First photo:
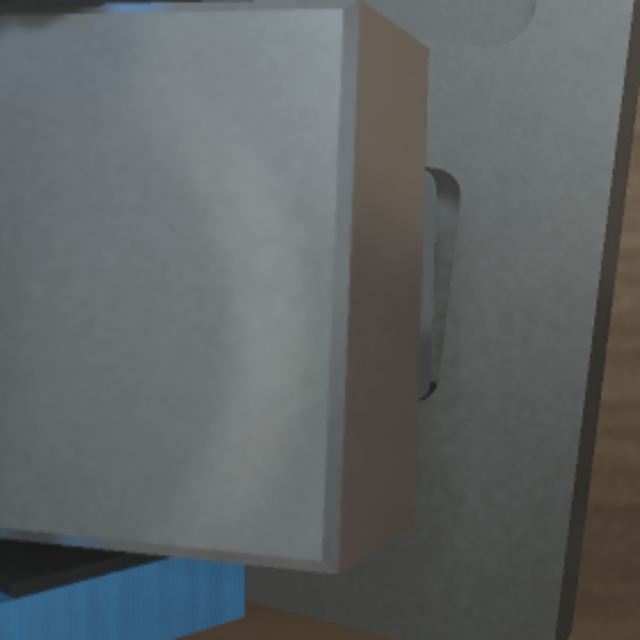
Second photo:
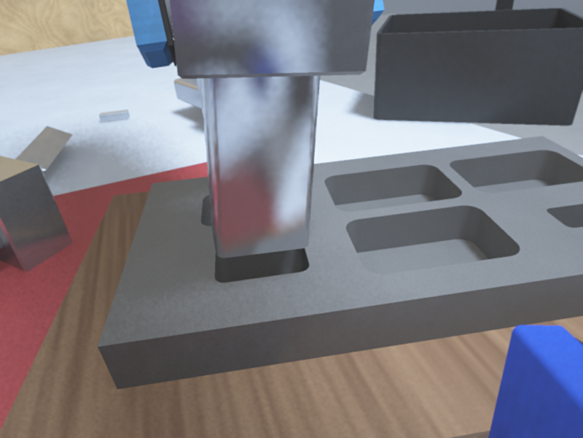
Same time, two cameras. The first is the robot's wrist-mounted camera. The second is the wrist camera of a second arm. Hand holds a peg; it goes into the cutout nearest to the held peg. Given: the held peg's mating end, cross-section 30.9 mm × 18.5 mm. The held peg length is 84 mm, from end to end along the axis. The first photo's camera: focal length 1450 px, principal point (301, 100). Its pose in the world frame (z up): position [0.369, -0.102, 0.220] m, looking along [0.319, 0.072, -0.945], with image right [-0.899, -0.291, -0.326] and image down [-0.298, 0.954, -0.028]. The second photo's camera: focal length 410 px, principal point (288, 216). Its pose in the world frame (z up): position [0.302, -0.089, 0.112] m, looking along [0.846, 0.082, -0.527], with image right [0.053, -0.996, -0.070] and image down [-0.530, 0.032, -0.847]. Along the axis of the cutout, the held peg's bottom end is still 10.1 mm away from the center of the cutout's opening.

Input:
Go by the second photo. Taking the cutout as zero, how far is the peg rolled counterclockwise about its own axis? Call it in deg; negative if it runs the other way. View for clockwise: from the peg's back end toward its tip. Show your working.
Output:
Across its tip, its midline runs from (214, 242) to (302, 232)
Matched to the cutout, that would run from (213, 239) to (304, 235)
So it's rolled about 7° counterclockwise
Answer: 7
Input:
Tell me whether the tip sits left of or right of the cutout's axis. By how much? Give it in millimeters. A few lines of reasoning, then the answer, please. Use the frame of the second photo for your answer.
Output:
Tip at (259, 237), cutout at (261, 259)
Gap along the axis ≈ 10.1 mm
Pushed straight in, it lands at (262, 260)
Its miss has a component of 1.5 px right
Scale that way ≈ 2.82 px/mm
Offset = 1.5 / 2.82 = 0.5 mm
Answer: right, 0.5 mm
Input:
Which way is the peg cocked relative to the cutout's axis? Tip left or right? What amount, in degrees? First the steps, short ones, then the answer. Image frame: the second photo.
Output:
Tip at (259, 237)
50 mm back along its center line: (258, 88)
If it were straight, that would be at (240, 89)
The difference has a component of 18.6 px right
At about 3.6 px/mm, that's 18.6 / 3.6 = 5.2 mm
Its back end leans asin(5.2 / 50) = 6° that way, so its tip points left
Answer: left, 6°
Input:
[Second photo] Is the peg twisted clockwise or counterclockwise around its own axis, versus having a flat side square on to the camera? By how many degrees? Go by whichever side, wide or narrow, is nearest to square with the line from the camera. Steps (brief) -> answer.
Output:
Across its tip, its midline runs from (214, 242) to (302, 232)
Square to the camera, that would run from (213, 237) to (304, 236)
So it's rolled about 11° counterclockwise
Answer: counterclockwise, 11°
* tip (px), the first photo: (366, 281)
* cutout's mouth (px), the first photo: (379, 277)
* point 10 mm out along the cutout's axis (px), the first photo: (359, 284)
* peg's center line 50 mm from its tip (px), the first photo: (234, 275)
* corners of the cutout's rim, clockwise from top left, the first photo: (325, 153), (464, 172), (435, 406), (298, 380)
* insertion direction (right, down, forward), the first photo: [0.33, 0.03, 0.94]
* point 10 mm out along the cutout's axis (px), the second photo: (257, 236)
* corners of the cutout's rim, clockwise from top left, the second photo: (215, 248), (301, 237), (311, 270), (214, 284)
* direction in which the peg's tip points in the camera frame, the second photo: [-0.03, 0.85, 0.52]
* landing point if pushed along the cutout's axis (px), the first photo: (386, 275)
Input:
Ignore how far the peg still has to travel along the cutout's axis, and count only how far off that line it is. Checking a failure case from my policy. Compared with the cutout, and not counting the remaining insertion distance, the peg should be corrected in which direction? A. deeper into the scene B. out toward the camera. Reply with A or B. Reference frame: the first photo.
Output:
A
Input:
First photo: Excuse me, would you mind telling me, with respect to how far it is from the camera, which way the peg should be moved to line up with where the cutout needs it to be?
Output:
Farther from the camera
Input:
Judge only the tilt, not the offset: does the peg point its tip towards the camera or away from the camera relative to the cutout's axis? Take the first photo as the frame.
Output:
away
